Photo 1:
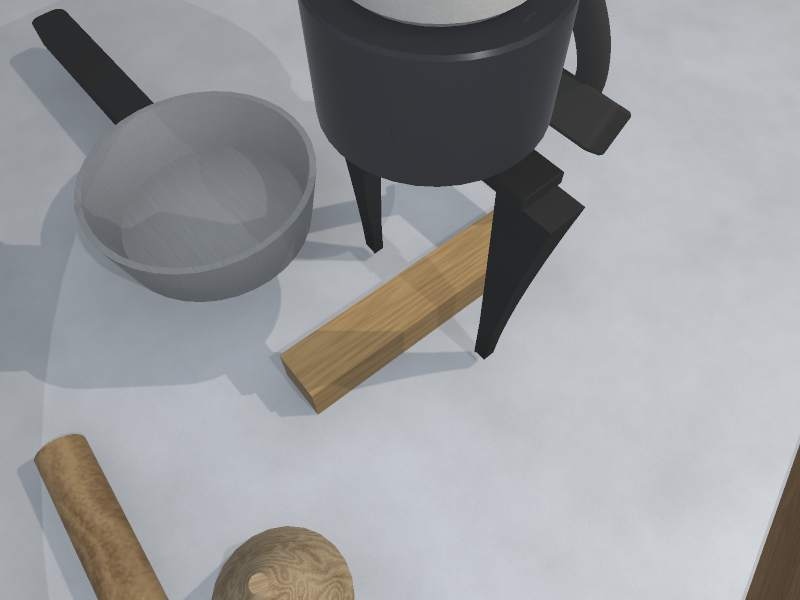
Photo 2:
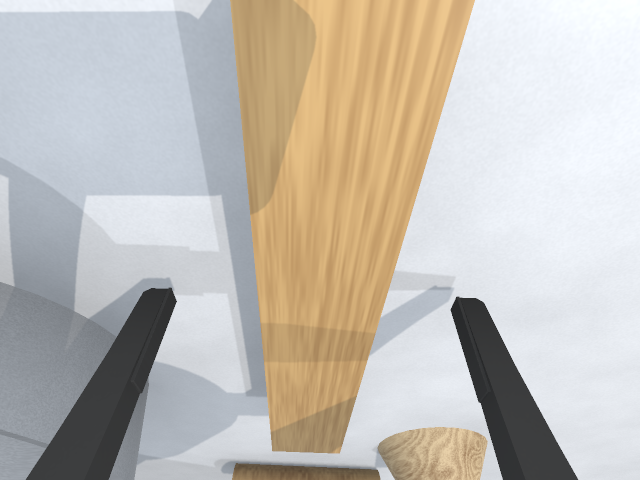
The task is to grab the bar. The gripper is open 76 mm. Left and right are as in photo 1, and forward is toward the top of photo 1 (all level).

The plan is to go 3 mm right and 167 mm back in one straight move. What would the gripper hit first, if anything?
The bar
